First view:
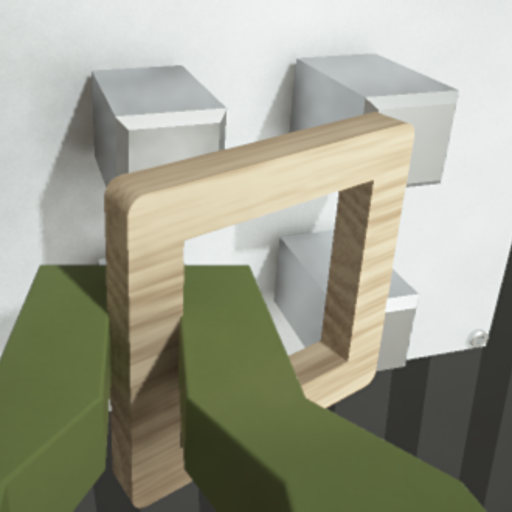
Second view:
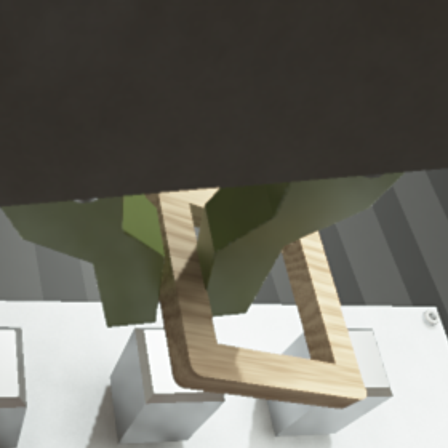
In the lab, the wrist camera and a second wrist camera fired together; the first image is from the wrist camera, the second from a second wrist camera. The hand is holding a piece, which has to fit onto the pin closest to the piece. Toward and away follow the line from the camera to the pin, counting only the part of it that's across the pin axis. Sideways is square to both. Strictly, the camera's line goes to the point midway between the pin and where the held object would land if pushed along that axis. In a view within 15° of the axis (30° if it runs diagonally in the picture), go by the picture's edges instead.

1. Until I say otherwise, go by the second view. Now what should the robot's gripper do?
Swing the piece's tail end 13° to the left and 13° nearer to the camera, pivoting on its leading end. Then slide it straight on.
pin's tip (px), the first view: (174, 169)
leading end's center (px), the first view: (251, 288)
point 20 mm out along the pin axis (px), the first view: (206, 220)
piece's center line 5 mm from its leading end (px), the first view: (275, 307)
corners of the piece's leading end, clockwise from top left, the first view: (102, 178), (382, 108), (346, 359), (111, 479)
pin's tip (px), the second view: (182, 360)
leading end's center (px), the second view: (244, 299)
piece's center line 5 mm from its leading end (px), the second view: (261, 286)
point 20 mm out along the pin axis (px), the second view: (209, 322)
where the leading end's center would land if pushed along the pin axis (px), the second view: (190, 370)
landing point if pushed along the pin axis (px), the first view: (183, 181)
